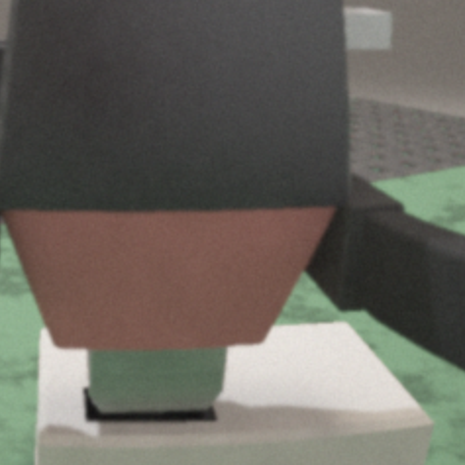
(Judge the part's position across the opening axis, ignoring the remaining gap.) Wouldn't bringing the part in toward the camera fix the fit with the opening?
No

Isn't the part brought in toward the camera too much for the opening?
Yes

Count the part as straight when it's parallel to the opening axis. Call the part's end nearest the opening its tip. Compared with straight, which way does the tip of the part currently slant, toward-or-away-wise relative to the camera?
Away from the camera

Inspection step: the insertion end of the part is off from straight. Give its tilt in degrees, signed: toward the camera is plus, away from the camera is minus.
-2°

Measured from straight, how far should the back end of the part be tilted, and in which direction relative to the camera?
2°, away from the camera
